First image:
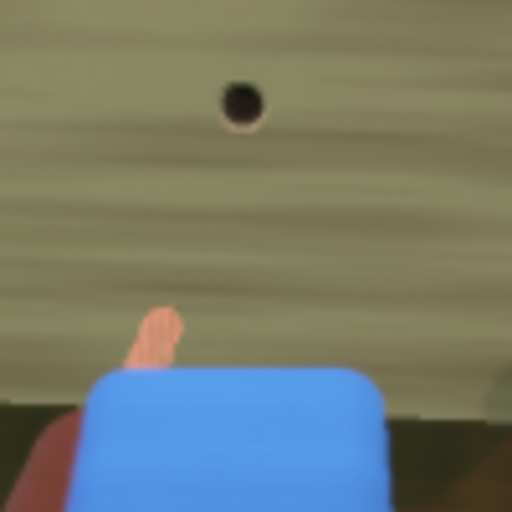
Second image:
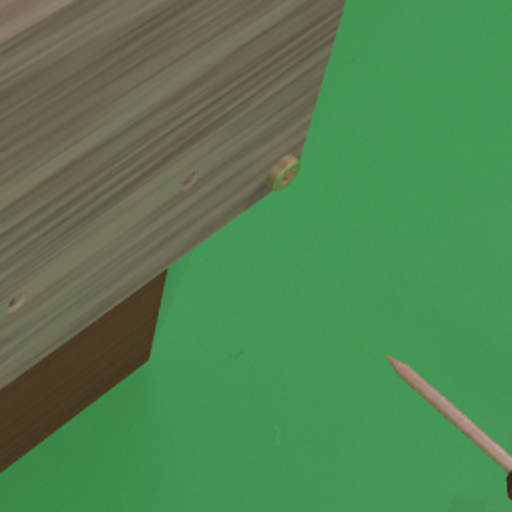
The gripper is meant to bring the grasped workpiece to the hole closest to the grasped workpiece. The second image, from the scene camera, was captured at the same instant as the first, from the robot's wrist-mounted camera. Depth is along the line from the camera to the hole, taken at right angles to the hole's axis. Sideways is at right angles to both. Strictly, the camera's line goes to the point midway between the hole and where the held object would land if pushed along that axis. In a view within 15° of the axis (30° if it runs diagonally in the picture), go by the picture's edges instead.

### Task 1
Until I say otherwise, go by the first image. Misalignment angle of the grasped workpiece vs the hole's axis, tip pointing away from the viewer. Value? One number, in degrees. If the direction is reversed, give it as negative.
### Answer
1

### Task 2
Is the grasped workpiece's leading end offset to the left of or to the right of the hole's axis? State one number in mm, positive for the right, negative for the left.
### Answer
-1.3

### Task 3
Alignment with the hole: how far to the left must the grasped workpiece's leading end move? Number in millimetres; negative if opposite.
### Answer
-1.3
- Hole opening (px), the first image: (242, 107)
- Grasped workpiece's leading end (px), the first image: (170, 308)
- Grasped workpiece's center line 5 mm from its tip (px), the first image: (157, 339)
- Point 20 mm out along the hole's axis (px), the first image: (220, 201)
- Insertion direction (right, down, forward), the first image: [0.04, -0.23, 0.97]
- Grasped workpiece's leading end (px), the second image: (386, 356)
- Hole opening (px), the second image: (190, 181)
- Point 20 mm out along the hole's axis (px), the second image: (290, 265)
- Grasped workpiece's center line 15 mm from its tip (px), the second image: (473, 432)
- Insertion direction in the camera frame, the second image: [-0.64, -0.58, 0.50]
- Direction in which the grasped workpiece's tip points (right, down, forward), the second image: [-0.61, -0.58, 0.54]
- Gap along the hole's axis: 38.7 mm
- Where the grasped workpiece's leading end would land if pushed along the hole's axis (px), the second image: (184, 185)
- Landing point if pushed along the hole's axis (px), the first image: (222, 106)

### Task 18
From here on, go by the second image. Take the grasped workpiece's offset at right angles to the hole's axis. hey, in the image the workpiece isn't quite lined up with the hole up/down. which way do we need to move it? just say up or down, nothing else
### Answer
up
